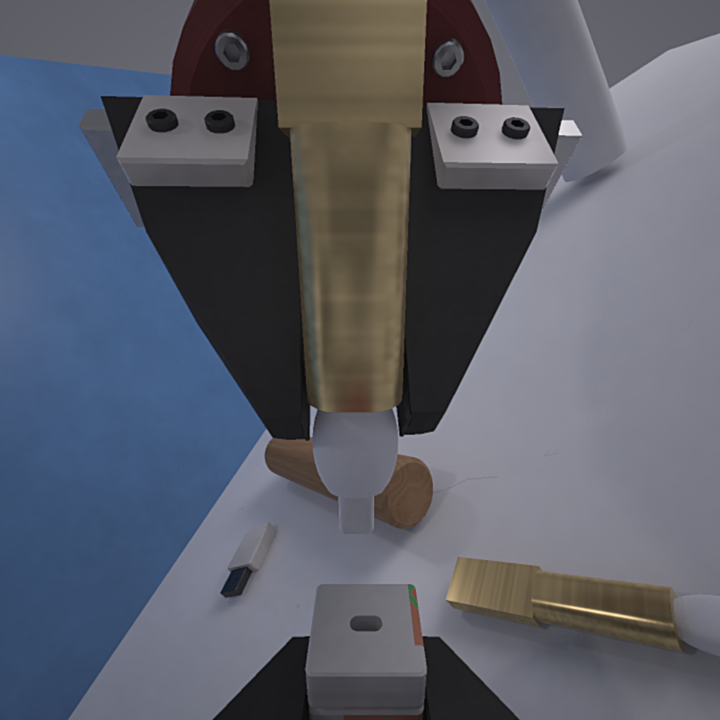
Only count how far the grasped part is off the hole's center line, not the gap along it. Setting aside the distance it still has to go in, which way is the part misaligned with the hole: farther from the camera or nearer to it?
Nearer
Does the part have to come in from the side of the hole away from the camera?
No
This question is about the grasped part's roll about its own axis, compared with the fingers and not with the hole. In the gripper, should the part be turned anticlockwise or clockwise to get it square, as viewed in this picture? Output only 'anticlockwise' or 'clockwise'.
anticlockwise
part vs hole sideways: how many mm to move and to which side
1.5 mm, right
